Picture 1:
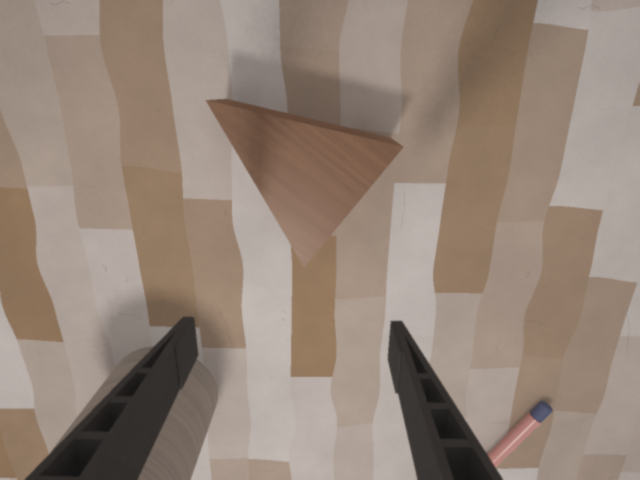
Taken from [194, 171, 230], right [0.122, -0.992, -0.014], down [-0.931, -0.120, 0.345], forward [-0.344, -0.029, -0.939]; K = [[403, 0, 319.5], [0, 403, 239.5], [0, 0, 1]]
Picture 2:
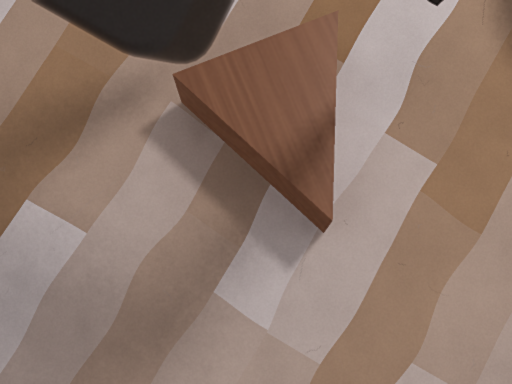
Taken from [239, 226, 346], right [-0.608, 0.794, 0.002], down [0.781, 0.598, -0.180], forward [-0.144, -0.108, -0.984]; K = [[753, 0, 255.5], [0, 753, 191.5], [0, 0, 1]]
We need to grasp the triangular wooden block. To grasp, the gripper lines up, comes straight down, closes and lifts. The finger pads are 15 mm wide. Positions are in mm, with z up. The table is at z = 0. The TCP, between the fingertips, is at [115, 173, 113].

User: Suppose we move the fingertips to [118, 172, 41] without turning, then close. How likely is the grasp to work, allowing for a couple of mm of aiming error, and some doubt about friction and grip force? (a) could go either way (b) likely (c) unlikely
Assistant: a

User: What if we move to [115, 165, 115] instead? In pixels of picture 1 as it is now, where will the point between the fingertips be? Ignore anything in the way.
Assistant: [314, 343]

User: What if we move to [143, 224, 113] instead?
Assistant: [136, 244]
